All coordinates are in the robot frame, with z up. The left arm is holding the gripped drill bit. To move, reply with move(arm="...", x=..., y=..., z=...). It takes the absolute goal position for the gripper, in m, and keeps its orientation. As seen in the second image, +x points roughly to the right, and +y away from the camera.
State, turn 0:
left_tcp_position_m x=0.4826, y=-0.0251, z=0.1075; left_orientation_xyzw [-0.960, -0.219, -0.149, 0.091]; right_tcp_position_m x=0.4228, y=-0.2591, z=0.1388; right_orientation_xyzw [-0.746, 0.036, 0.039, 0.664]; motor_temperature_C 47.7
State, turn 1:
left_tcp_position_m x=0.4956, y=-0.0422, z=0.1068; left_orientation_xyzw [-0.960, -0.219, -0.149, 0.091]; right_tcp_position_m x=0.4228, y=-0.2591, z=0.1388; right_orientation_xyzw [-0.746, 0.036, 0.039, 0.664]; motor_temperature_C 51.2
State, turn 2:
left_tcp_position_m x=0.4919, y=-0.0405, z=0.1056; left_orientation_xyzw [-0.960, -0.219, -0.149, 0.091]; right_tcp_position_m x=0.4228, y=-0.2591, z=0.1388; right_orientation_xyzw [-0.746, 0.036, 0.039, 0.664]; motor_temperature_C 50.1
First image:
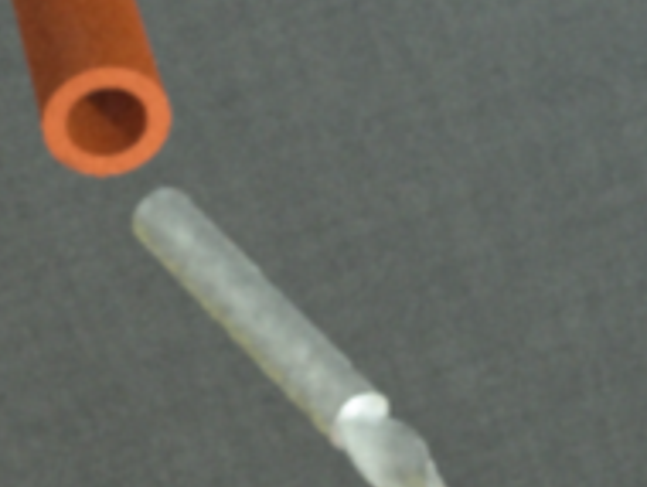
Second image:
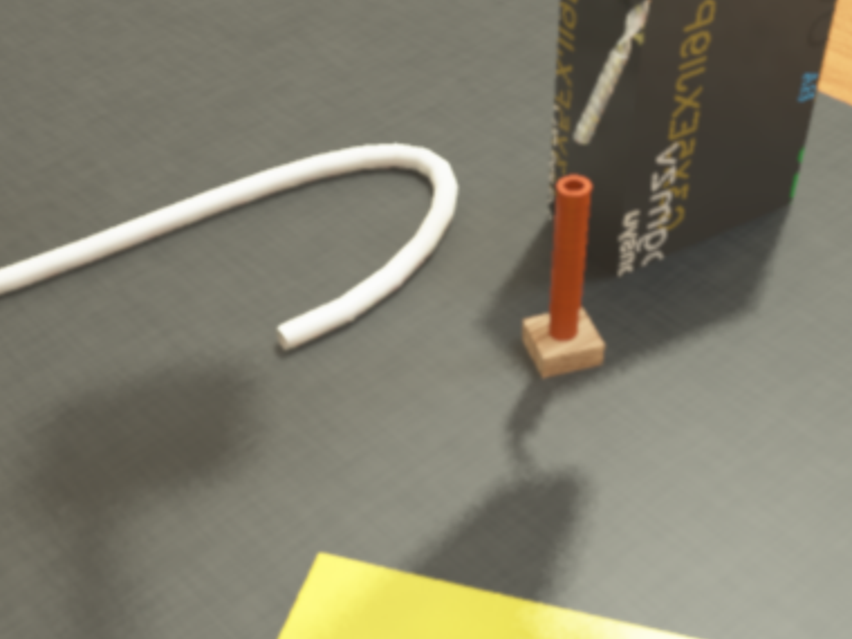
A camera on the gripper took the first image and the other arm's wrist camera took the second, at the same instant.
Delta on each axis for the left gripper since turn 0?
x=0.0093, y=-0.0154, z=-0.0019

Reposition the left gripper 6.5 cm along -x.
move(arm="left", x=0.4269, y=-0.0405, z=0.1056)

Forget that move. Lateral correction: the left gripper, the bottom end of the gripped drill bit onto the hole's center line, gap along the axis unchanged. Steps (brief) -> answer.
Now at x=0.4919, y=-0.0405, z=0.1056
Move by x=-0.0009, y=-0.0013, z=0.0000
x: 0.4919 - 0.0009 = 0.4910
y: -0.0405 - 0.0013 = -0.0418
z: 0.1056 + 0.0000 = 0.1056
Answer: move(arm="left", x=0.4910, y=-0.0418, z=0.1056)
